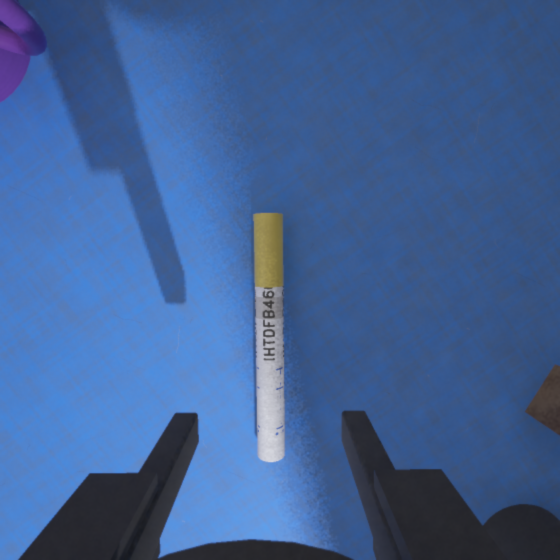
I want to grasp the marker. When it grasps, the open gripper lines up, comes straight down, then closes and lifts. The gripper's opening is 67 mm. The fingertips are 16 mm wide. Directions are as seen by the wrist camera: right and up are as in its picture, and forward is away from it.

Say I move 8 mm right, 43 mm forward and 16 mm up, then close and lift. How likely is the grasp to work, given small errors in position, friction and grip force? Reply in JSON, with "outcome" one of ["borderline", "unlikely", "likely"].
{"outcome": "likely"}

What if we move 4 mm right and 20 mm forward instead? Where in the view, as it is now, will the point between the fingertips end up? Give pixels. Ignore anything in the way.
(279, 411)

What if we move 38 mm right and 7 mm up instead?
(349, 411)

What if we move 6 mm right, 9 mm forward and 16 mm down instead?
(282, 449)

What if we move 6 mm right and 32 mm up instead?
(283, 359)

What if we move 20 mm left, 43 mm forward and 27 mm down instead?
(237, 443)

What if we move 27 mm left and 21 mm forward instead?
(220, 410)
